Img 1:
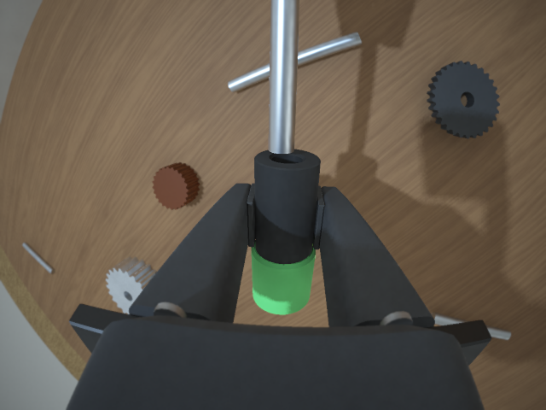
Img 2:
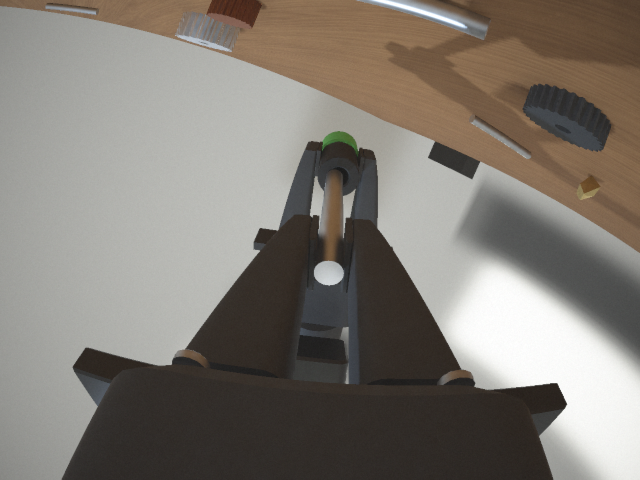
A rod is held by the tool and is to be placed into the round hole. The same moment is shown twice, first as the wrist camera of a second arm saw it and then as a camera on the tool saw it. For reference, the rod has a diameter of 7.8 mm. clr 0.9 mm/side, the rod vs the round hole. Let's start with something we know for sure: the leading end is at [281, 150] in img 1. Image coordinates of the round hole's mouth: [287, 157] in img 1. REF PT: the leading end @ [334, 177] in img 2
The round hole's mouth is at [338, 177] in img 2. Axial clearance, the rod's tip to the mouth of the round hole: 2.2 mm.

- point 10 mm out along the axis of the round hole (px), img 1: [288, 125]
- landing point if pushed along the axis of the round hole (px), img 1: [281, 156]
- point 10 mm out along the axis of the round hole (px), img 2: [338, 184]
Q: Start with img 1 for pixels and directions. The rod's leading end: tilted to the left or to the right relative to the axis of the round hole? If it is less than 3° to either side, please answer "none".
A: none
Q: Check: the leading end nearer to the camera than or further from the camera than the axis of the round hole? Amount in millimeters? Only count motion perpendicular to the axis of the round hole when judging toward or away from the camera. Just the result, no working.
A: 0 mm
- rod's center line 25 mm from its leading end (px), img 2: [333, 197]
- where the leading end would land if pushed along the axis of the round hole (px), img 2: [334, 175]
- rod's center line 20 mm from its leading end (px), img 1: [283, 83]
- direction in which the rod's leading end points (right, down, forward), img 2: [0.06, -0.49, 0.87]
